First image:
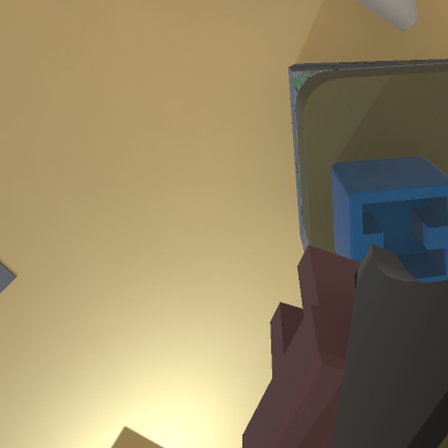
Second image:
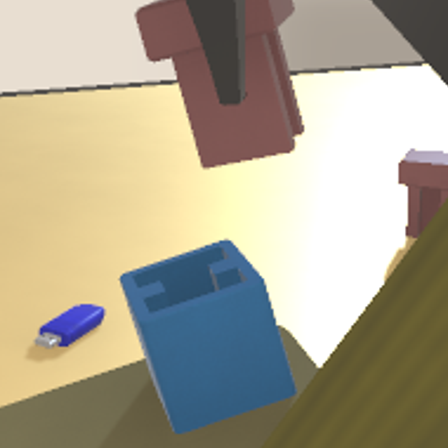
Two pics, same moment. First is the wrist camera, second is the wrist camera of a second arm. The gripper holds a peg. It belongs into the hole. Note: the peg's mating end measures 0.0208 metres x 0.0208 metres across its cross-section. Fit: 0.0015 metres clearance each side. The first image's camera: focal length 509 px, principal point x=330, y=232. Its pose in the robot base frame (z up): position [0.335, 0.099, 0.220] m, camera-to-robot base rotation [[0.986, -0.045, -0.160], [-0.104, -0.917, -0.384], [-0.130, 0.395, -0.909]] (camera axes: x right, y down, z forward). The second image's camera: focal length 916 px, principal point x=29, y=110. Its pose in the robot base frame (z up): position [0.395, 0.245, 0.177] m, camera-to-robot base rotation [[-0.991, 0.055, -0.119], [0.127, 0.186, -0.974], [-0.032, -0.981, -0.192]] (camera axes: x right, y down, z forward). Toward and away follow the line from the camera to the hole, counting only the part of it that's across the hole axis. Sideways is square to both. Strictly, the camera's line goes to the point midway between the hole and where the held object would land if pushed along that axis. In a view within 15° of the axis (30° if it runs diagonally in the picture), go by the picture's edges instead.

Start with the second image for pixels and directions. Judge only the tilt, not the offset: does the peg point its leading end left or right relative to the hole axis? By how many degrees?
left, 1.0°
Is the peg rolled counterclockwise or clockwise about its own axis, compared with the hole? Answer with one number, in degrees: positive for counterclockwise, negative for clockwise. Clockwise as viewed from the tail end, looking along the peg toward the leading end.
-26.6
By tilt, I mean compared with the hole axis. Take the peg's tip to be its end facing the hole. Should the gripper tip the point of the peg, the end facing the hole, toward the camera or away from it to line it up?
Away from it
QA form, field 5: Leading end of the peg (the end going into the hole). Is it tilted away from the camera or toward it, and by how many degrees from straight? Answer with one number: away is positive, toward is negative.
-5.3°
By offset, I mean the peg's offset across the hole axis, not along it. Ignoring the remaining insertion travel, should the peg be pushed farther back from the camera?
No.
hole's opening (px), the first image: x=406, y=241
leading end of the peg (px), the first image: x=332, y=298
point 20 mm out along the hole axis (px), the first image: x=431, y=275
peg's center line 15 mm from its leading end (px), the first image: x=342, y=343
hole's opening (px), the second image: x=187, y=277
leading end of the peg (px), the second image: x=254, y=148
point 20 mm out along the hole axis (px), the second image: x=163, y=202
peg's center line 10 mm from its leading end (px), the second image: x=243, y=108
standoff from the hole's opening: 25.4 mm
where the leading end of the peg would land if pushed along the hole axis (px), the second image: x=282, y=245
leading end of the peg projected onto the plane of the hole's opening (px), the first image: x=316, y=250
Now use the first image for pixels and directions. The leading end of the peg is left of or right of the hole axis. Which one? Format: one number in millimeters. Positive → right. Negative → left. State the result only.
-22.1
